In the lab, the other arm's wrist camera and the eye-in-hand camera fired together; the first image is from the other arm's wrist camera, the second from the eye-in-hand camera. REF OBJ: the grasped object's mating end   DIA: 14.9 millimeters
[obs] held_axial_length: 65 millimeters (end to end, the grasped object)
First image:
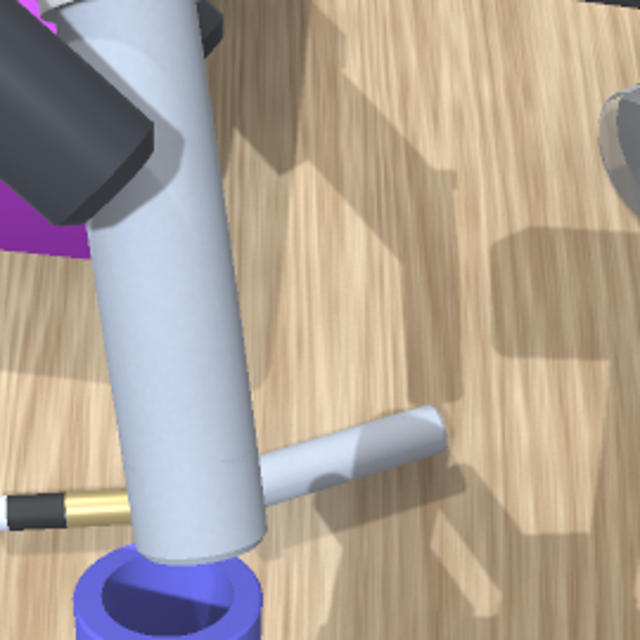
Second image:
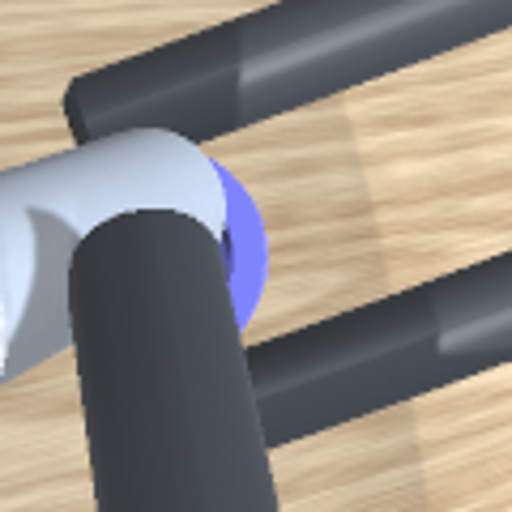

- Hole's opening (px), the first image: [167, 592]
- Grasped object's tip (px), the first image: [202, 544]
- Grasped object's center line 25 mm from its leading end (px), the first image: [171, 324]
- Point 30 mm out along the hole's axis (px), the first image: [161, 365]
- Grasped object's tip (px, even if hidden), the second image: [152, 205]
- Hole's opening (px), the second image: [153, 257]
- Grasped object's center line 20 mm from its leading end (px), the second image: [80, 237]
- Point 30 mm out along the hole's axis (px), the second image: [142, 235]
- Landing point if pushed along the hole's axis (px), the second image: [154, 212]
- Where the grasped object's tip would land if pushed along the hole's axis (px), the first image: [202, 600]
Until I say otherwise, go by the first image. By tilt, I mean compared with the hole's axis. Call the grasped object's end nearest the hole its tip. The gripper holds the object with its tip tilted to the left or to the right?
The tip is tilted to the right.
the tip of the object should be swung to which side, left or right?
left
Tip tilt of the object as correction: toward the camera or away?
As correction, the tip should be tilted 19° away from the camera.
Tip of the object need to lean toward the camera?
No
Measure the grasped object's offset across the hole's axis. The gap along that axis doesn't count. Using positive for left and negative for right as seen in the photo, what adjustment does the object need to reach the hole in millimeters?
+4 mm
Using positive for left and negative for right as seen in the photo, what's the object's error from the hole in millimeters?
-4 mm
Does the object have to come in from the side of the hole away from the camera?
No
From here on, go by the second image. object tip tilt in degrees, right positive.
16
